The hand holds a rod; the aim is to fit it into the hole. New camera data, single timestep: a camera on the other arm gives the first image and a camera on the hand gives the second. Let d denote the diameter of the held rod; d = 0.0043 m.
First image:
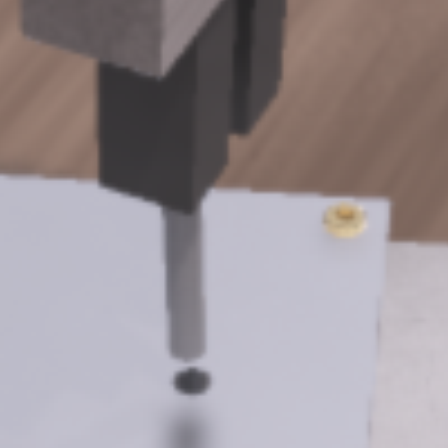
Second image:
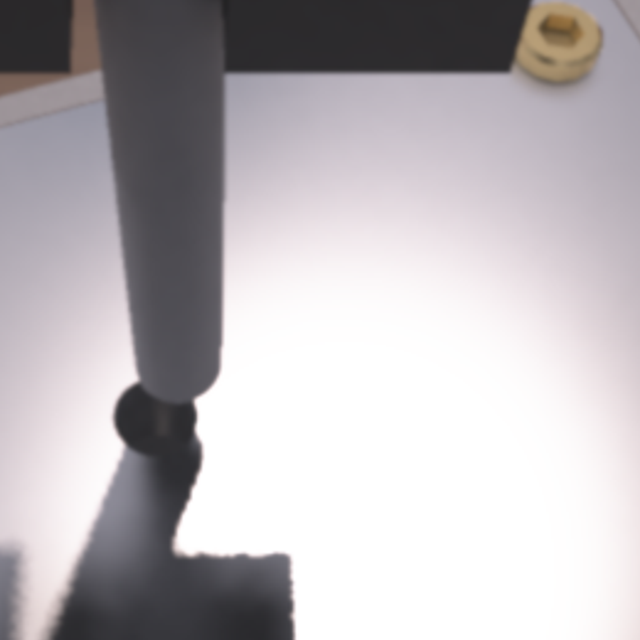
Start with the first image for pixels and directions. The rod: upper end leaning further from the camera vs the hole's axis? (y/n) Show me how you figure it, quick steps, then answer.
Tip at (187, 352)
10 mm back along its center line: (185, 284)
If it were straight, that would be at (187, 286)
The difference has a component of 2.3 px further from the camera
At about 6.12 px/mm, that's 2.3 / 6.12 = 0.4 mm
Its upper end leans asin(0.4 / 10) = 2° that way, so its tip points nearer to the camera
=> yes
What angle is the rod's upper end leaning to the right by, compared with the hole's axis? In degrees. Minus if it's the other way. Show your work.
Tip at (187, 352)
10 mm back along its center line: (185, 284)
If it were straight, that would be at (187, 286)
The difference has a component of 2.5 px to the left
At about 9.14 px/mm, that's 2.5 / 9.14 = 0.3 mm
Its upper end leans asin(0.3 / 10) = 2° that way, so its tip points to the right
=> -2
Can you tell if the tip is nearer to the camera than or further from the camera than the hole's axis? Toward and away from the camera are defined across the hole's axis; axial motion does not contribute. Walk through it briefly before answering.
The first image: tip at (187, 352), hole at (192, 381)
The second image: tip at (179, 367), hole at (155, 416)
Let g be the gap along the axis, d the offset away from the first image's camera, and s the offset to the right in the first image
s ≈ -0.5 mm
In the first image it looks 3.3 mm out along the axis: 0.71 g + 0.7 d = 3.3
In the second image it looks 1.2 mm across the axis (right is positive): -0.92 d - 0.4 s = 1.2
Solving: g = 5.7 mm, d = -1.1 mm
=> nearer
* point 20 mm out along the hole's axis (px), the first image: (192, 249)
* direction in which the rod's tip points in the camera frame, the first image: [0.08, 0.68, 0.73]
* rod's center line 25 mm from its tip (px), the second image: (163, 63)
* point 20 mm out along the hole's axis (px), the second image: (149, 206)
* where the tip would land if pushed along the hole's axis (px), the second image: (179, 416)
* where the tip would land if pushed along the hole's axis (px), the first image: (187, 388)
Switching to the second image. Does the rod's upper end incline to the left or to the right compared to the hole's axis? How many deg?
left, 1°
